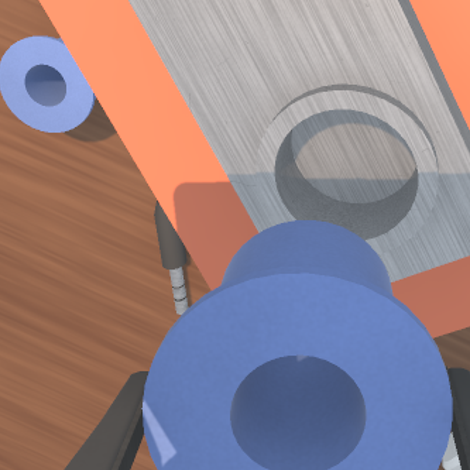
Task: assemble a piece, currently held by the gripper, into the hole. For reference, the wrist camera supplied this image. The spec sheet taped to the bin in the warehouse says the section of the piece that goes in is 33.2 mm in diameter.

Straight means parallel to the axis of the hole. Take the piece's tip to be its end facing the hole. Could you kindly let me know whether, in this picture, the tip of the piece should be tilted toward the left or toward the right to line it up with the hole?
The tip should be tilted toward the right.
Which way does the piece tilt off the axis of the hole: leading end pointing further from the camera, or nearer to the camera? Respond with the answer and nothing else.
Further
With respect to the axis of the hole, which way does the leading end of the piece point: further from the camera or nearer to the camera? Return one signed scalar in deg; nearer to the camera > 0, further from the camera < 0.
-8
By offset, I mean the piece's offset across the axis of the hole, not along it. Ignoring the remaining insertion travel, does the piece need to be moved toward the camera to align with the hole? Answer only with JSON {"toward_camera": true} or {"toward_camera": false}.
{"toward_camera": true}
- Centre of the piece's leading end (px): (306, 301)
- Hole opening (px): (345, 177)
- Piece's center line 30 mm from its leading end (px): (298, 410)
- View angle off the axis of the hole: 27°
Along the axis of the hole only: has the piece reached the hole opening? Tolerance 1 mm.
No
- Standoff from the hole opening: 36.0 mm
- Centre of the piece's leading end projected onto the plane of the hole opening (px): (333, 209)
